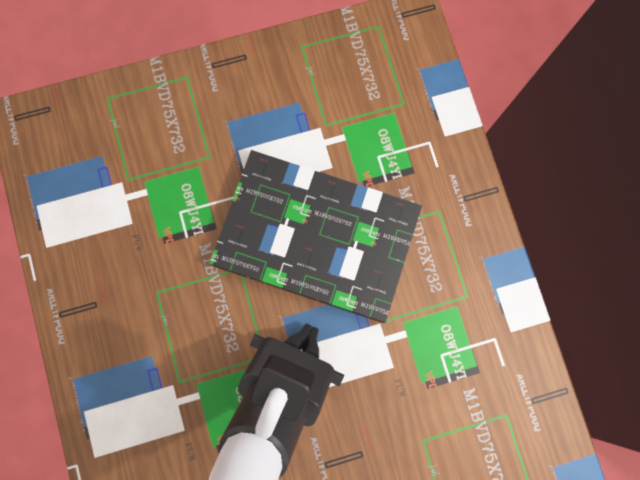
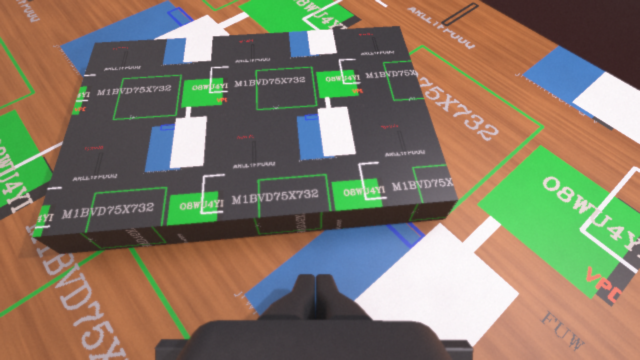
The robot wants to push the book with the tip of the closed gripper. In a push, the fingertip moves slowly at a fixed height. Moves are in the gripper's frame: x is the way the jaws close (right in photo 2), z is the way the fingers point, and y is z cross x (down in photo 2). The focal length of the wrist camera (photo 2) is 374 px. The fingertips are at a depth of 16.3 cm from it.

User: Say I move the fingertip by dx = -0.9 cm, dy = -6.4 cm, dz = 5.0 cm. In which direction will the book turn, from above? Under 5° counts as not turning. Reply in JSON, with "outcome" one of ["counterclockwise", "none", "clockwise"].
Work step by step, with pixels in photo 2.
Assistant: The push goes from (315, 298) to (300, 148).
In photo 2, it goes mostly up.
The center of mass is at (254, 123).
The push's line passes right of the center of mass.
Pushing up, right of the center of mass, turns it counterclockwise.
Answer: {"outcome": "counterclockwise"}

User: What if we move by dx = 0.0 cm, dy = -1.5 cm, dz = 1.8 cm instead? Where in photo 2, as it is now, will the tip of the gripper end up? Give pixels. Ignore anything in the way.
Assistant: (315, 251)

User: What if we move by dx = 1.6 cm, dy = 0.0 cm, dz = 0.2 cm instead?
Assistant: (350, 297)

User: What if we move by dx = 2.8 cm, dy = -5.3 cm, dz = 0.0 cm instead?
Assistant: (382, 179)
